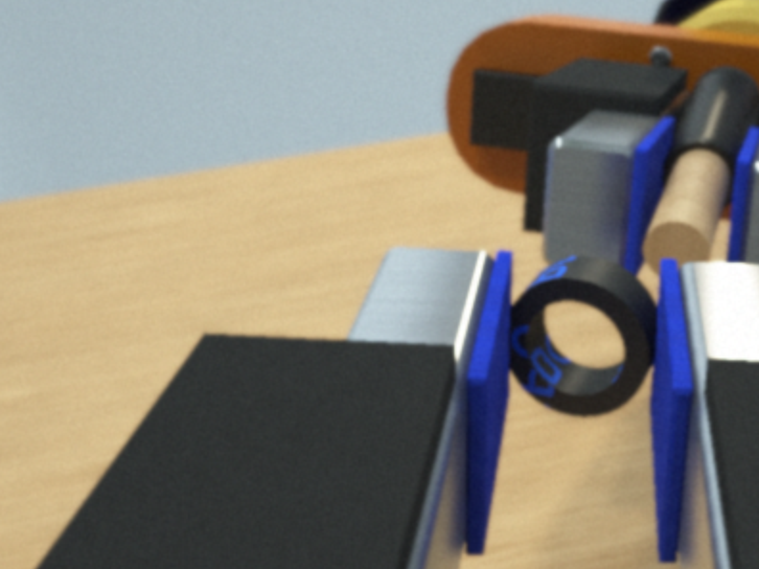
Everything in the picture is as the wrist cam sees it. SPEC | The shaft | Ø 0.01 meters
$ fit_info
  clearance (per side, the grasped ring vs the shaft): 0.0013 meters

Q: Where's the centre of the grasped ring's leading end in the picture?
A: (591, 323)
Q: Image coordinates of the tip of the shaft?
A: (676, 252)
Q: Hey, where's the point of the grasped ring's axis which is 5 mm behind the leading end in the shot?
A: (580, 339)
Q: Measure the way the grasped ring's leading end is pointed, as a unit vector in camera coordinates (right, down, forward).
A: [0.24, -0.33, 0.91]
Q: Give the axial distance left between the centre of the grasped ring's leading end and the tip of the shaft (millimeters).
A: 25 mm
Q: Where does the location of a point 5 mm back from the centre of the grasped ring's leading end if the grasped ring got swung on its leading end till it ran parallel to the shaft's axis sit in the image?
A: (583, 342)
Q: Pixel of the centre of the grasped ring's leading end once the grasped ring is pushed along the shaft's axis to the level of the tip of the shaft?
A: (627, 241)
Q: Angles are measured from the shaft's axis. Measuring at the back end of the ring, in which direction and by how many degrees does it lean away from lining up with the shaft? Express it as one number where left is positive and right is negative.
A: +5°
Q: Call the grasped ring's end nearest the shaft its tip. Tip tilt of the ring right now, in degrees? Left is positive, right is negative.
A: -5°
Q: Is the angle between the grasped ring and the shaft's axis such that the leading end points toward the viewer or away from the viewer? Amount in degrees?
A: away, 3°
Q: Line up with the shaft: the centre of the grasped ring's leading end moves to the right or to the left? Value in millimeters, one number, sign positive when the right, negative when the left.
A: +7
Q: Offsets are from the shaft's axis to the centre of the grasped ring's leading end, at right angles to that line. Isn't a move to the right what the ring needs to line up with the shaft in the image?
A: Yes
